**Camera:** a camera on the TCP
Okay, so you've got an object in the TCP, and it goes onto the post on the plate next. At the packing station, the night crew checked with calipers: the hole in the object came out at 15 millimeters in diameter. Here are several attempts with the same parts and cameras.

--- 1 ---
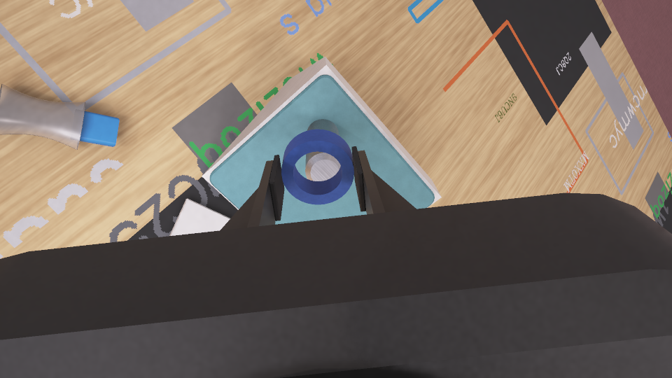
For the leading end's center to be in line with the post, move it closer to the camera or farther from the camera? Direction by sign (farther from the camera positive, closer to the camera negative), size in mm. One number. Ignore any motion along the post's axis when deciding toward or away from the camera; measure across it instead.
12.3
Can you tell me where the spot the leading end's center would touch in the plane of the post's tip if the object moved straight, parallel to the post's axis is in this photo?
(317, 141)
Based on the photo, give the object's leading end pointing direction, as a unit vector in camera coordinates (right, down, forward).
[-0.02, -0.50, 0.86]

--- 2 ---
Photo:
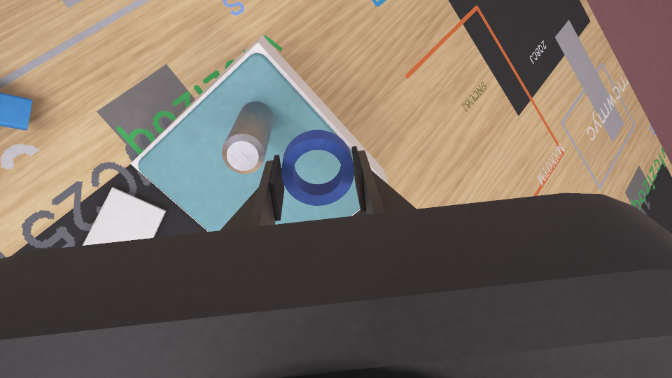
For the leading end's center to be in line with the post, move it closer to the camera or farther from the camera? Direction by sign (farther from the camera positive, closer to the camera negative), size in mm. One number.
5.6
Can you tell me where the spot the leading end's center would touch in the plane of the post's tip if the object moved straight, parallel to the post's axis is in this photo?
(317, 153)
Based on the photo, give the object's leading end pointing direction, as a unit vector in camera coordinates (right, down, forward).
[-0.04, -0.41, 0.91]

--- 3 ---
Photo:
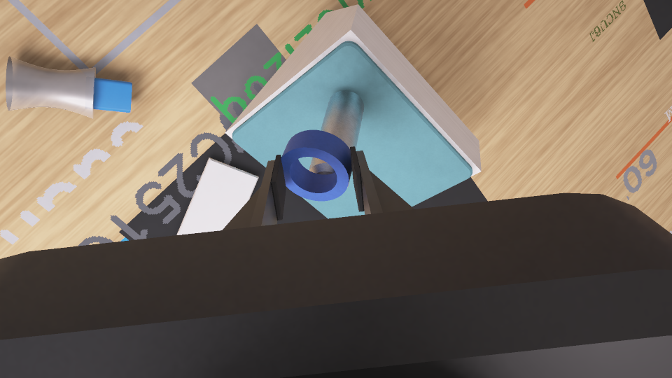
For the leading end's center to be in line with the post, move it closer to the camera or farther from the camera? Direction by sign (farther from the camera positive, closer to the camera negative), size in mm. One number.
11.6
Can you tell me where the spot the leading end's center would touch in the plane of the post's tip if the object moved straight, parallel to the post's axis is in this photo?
(320, 154)
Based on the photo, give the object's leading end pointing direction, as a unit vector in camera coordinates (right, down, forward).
[0.21, -0.69, 0.69]

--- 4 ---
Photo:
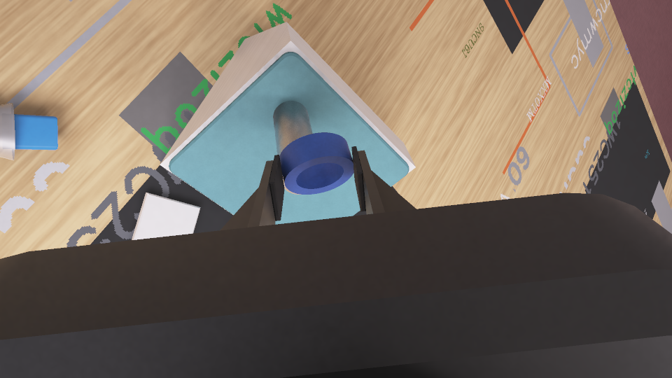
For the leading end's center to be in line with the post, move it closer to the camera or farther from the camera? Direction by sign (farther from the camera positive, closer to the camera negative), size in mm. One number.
13.4
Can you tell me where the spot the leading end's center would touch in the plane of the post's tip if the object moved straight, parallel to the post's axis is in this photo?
(311, 145)
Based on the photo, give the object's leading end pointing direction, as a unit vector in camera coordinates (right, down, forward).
[-0.25, -0.86, 0.45]

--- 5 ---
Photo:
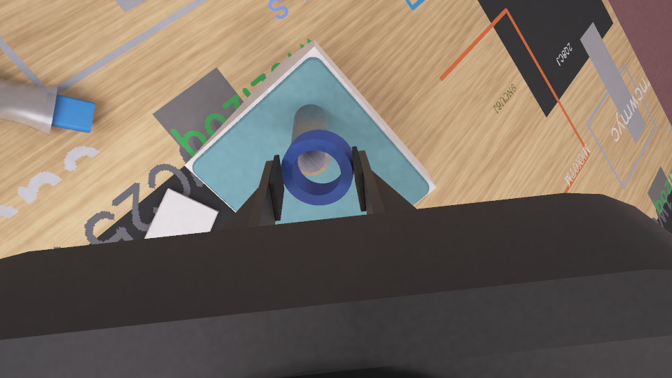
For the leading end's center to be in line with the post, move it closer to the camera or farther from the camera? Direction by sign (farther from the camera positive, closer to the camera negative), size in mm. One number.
2.9
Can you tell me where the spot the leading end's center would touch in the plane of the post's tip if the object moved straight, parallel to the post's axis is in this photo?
(320, 150)
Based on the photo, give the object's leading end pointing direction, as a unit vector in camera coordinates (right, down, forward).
[0.12, -0.44, 0.89]

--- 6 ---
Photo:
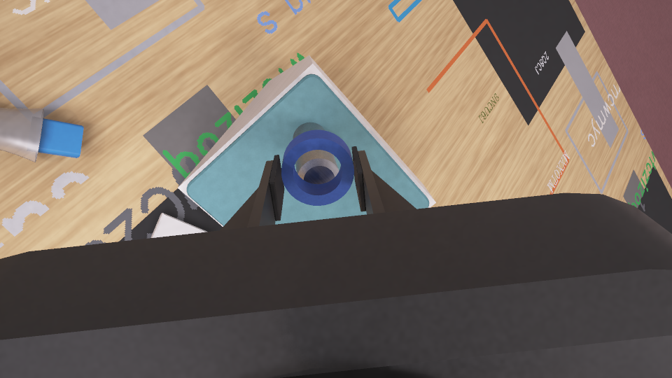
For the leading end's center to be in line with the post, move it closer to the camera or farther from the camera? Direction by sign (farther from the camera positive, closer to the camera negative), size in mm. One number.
7.5
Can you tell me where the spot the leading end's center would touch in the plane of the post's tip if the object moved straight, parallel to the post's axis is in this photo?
(316, 159)
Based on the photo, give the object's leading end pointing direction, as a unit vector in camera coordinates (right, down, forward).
[-0.04, -0.41, 0.91]
